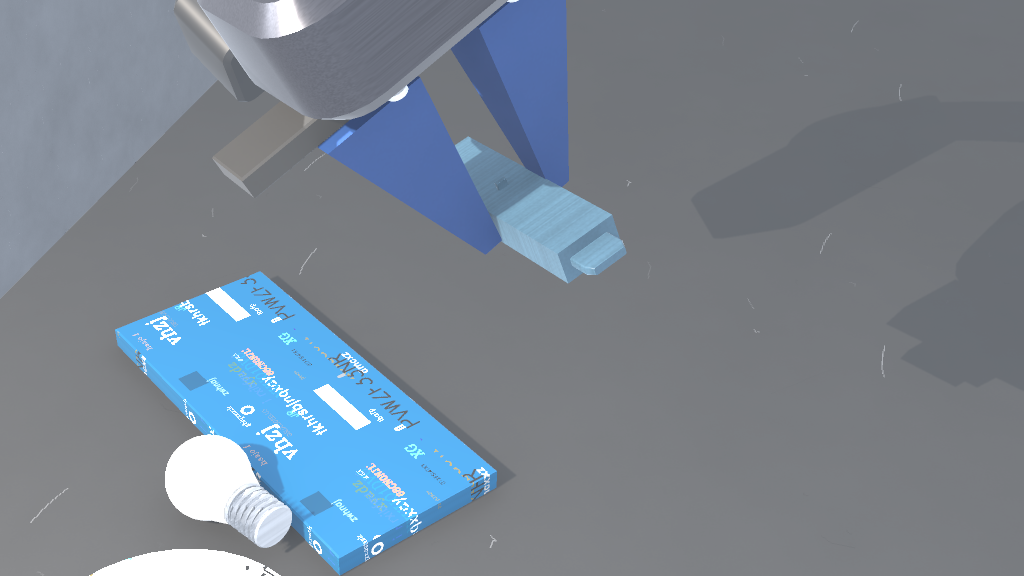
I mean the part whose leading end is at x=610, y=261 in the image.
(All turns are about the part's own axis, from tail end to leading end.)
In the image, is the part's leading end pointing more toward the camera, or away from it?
Toward
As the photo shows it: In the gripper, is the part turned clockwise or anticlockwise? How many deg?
Clockwise, 8.1 degrees
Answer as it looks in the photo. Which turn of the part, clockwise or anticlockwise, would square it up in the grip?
Anticlockwise
